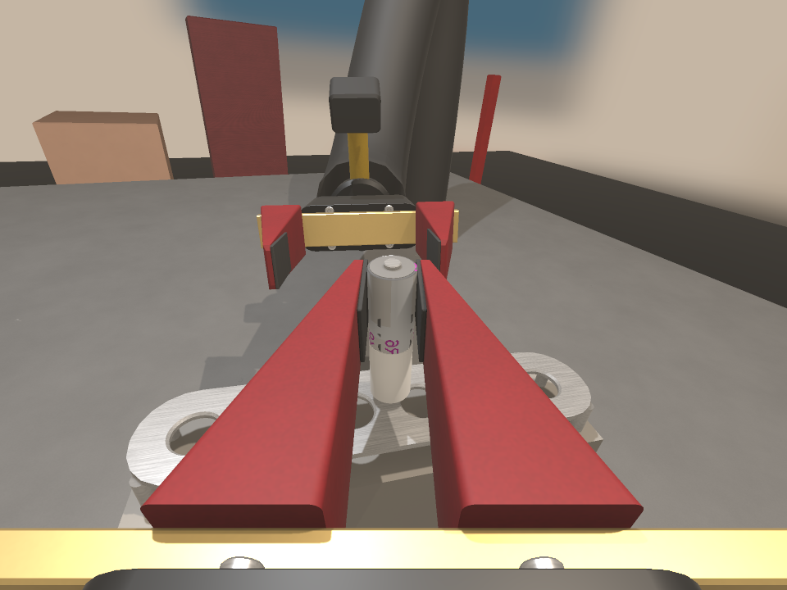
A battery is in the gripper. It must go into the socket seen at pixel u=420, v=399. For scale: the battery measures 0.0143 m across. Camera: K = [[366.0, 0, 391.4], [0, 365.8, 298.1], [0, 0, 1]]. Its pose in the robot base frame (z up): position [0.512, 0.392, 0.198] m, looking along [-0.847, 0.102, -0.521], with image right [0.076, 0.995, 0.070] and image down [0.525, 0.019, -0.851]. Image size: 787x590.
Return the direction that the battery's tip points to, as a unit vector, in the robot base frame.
[-0.05, 0.06, -1.00]
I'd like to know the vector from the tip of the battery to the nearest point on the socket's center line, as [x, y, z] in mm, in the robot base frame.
[2.0, 11.2, 0.0]
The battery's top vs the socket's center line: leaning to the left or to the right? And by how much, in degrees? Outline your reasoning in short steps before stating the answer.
Tip at (390, 388)
50 mm back along its center line: (392, 266)
If it were straight, that would be at (401, 262)
The difference has a component of 8.6 px to the left
At about 3.51 px/mm, that's 8.6 / 3.51 = 2.5 mm
Its top leans asin(2.5 / 50) = 3° that way, so its tip points to the right
Answer: 3 deg left
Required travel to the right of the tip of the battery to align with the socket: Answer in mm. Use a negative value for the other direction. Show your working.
Tip at (390, 388), socket at (420, 399)
Gap along the axis ≈ 3.9 mm
Pushed straight in, it lands at (389, 395)
Its miss has a component of 31.4 px to the left
Scale that way ≈ 2.76 px/mm
Offset = 31.4 / 2.76 = 11.4 mm
Answer: 11.4
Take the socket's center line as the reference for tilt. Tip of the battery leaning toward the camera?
No
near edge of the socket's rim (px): (419, 415)
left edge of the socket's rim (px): (400, 397)
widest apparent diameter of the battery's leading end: 40 px
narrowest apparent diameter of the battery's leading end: 30 px
